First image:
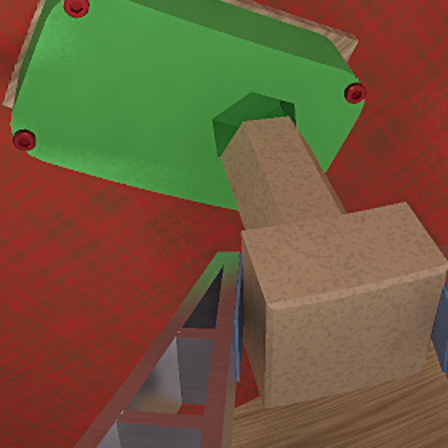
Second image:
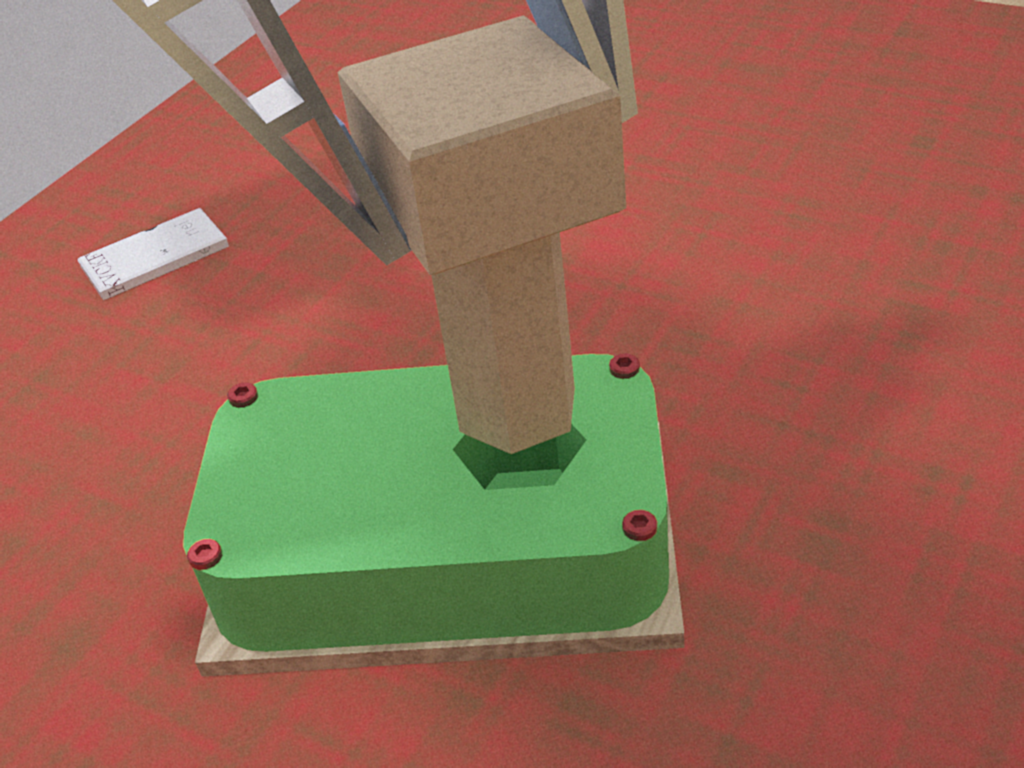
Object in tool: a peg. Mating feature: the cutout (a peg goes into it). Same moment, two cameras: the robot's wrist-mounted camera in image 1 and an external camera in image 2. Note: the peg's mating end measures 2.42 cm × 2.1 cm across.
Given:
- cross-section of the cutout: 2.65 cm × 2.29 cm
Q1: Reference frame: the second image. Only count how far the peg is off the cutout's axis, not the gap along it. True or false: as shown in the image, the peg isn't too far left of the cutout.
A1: True

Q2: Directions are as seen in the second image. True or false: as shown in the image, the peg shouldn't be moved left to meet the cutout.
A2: False

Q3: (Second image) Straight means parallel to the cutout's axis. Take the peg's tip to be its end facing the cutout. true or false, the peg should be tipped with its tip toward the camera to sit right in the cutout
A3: false
